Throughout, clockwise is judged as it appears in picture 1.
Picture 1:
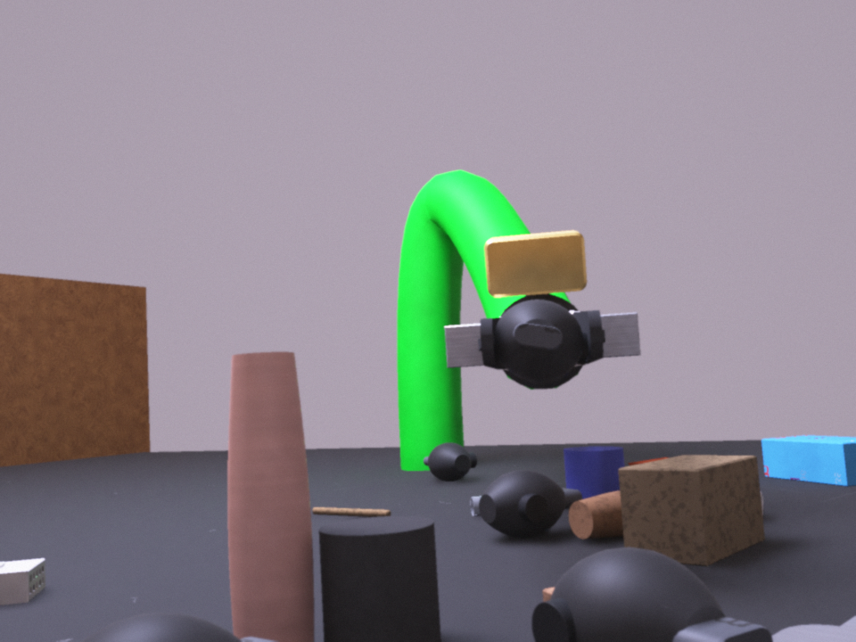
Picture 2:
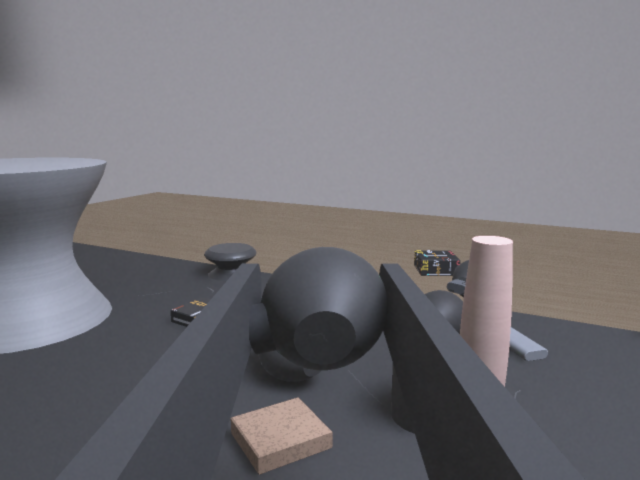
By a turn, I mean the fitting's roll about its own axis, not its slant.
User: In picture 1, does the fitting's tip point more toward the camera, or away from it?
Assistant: toward
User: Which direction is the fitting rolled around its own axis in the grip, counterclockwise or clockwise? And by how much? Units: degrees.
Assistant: clockwise, 13 deg
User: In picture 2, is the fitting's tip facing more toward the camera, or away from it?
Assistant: away
